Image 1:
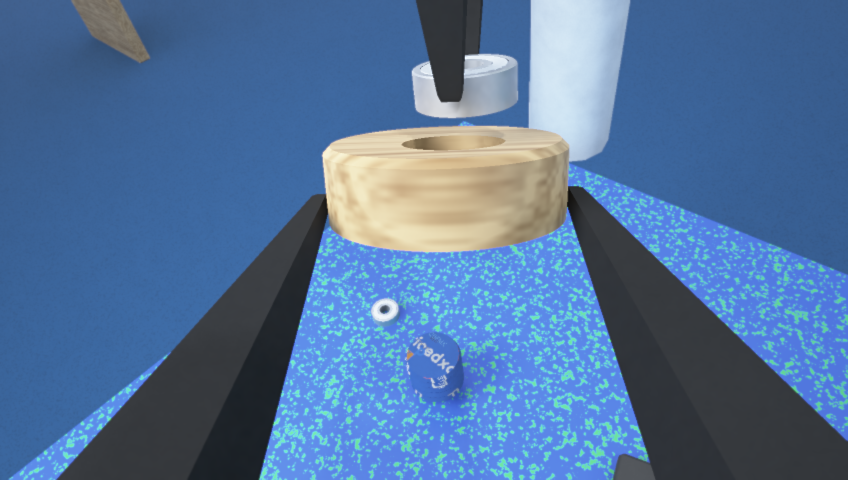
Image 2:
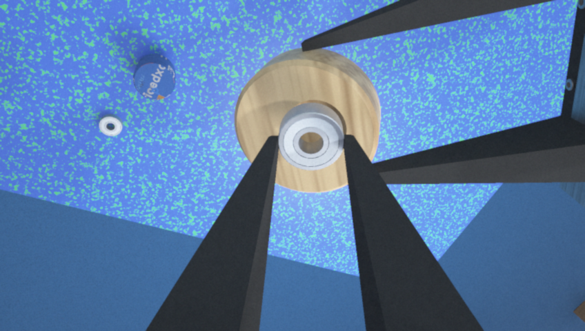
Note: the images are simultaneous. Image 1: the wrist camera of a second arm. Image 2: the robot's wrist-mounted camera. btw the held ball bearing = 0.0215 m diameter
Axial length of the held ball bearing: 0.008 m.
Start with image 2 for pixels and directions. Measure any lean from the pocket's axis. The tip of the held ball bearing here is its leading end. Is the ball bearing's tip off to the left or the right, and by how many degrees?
The left, 11°
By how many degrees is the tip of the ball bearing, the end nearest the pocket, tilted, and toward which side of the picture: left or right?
11° to the left
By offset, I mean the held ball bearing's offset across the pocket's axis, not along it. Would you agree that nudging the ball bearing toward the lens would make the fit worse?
Yes
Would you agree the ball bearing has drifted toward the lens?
Yes
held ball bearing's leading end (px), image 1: (466, 102)
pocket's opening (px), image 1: (453, 142)
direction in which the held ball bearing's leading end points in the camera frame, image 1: [0.10, 0.87, 0.48]
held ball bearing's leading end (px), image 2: (310, 131)
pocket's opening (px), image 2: (315, 129)
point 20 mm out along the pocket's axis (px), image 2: (303, 156)
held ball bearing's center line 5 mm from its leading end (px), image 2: (310, 139)
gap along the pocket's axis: 8.3 mm
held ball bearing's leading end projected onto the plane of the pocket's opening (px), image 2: (315, 121)
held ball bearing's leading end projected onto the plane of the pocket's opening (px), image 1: (466, 142)
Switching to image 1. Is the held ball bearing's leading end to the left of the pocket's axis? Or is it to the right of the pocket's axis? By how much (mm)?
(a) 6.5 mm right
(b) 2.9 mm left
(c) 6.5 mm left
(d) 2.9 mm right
d
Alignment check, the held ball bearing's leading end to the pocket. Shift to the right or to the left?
left
